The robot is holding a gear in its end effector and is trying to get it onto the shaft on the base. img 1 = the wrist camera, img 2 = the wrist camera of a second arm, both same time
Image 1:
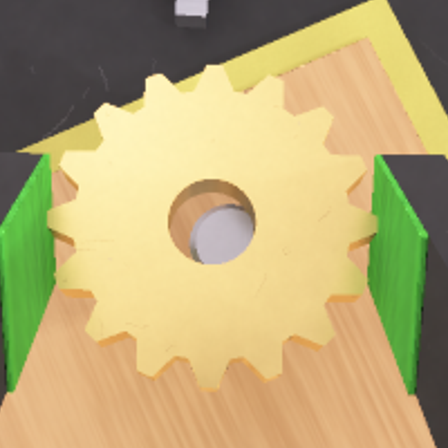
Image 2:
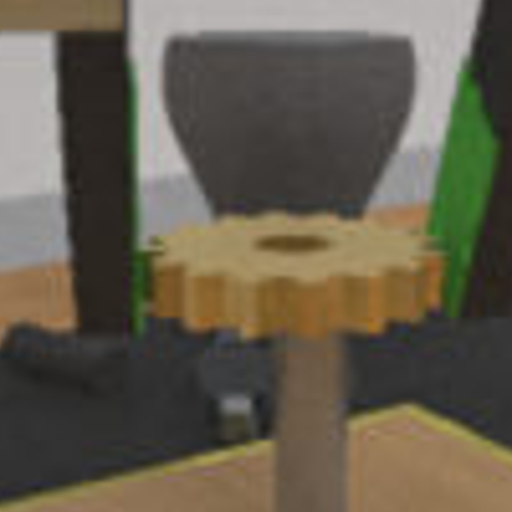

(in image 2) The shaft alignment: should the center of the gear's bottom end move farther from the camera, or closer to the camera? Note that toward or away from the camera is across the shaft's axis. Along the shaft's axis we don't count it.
Closer
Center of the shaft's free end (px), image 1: (230, 242)
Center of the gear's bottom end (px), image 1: (211, 233)
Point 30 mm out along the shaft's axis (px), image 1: (234, 197)
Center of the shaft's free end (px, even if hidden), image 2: (311, 295)
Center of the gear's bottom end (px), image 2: (292, 293)
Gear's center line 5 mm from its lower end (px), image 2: (292, 265)
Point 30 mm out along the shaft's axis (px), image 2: (313, 122)
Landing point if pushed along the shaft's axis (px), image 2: (292, 294)
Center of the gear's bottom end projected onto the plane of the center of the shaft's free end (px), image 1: (211, 233)
